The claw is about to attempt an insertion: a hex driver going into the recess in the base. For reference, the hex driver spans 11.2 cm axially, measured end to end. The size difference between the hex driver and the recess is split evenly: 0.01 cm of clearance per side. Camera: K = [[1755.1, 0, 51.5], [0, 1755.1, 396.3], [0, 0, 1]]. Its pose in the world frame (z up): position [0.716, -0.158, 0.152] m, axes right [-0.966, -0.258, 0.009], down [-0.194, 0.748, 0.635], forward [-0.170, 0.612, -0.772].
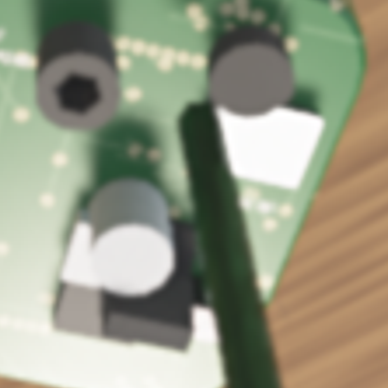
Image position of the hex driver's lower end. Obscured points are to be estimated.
[199, 117]
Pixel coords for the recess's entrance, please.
[78, 93]
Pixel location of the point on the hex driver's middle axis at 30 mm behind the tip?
[245, 348]
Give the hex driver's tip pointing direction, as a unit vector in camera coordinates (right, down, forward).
[-0.04, -0.63, 0.78]
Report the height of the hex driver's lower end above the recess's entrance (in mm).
1.8 mm
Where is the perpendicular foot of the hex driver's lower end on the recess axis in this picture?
[78, 105]
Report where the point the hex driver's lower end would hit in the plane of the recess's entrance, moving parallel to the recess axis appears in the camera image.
[197, 106]
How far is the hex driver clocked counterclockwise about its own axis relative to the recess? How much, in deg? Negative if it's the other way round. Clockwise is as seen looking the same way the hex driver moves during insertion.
17
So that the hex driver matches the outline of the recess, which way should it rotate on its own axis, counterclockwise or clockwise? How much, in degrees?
clockwise, 17 degrees
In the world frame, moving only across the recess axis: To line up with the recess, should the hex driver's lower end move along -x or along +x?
+x
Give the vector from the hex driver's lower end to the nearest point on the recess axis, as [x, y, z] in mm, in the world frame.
[9.5, 1.3, 0.0]
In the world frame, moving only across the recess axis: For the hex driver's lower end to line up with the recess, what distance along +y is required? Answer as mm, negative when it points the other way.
1.3
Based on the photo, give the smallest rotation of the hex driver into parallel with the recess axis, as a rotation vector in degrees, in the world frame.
[-1, 1, 0]
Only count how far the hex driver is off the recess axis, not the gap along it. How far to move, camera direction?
2.2 mm toward the camera.
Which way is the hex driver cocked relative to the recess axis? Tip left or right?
left
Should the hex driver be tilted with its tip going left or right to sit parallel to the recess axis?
right
